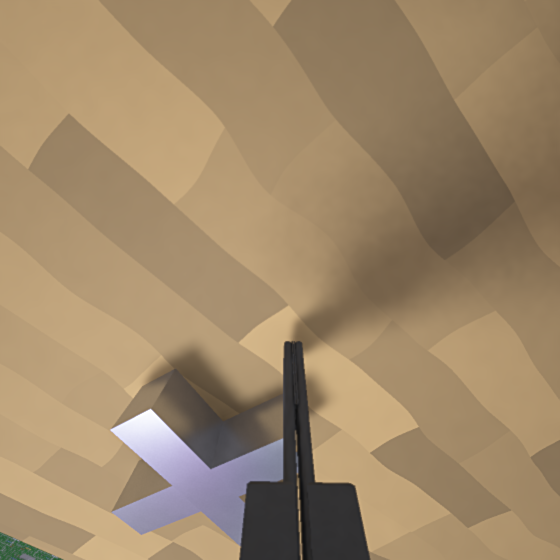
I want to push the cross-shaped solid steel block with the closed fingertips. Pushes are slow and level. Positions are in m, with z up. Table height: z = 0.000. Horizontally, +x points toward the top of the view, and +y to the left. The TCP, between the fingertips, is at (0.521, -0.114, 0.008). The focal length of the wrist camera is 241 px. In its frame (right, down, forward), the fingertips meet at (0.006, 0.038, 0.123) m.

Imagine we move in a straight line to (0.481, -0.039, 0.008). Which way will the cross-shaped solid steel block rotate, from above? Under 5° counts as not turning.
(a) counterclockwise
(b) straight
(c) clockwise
a
